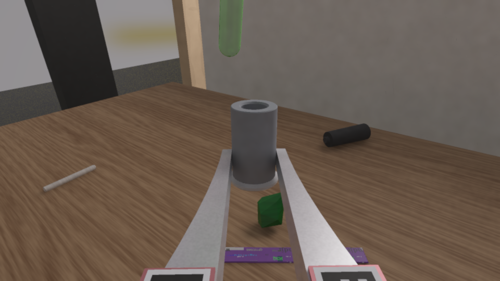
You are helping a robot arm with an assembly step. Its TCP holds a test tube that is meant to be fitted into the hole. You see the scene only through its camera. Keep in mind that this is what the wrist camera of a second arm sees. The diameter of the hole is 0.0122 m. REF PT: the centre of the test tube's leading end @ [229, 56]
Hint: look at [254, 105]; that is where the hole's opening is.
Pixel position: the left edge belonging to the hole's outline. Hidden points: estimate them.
[240, 105]
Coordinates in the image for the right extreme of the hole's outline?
[267, 105]
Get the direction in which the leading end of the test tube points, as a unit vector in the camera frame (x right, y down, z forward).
[-0.08, 0.86, 0.49]
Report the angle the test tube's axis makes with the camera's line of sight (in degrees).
76.9°
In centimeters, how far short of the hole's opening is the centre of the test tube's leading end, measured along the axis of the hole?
2.1 cm
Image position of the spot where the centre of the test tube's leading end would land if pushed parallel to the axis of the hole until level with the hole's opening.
[230, 103]
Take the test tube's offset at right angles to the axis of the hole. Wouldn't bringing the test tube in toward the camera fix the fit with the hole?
Yes
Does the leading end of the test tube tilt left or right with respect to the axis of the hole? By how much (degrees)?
left, 4.9°
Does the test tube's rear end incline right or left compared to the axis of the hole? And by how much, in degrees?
right, 4.9°
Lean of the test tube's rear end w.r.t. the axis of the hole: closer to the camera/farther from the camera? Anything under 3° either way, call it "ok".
closer
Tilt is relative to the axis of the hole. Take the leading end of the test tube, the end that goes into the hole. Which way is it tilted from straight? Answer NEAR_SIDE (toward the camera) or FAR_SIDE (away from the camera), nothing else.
FAR_SIDE
